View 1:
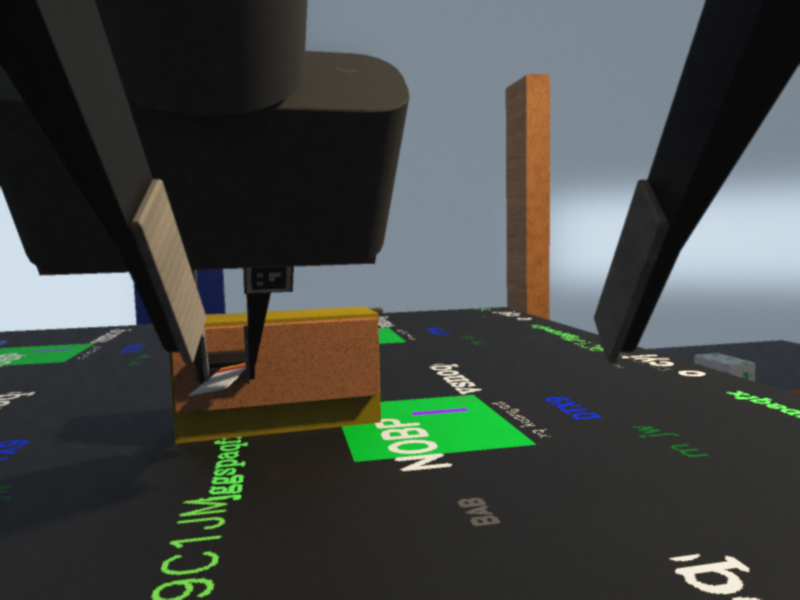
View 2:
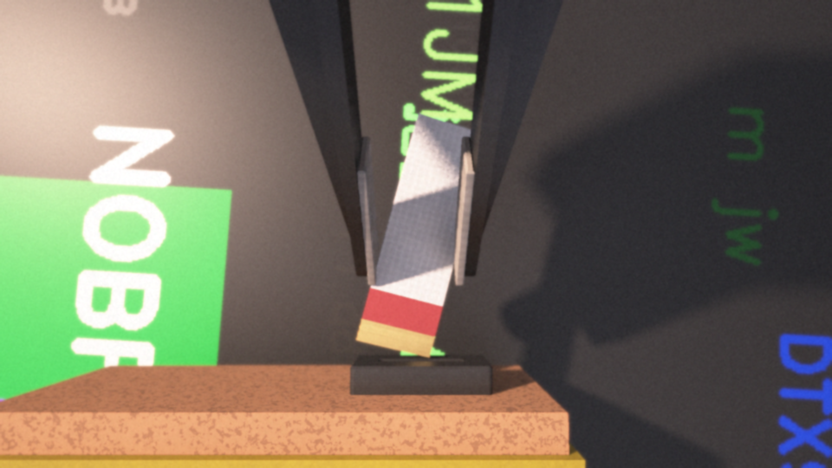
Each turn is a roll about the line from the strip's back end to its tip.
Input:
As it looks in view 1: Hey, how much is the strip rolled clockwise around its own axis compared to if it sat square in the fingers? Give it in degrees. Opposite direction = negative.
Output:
-11
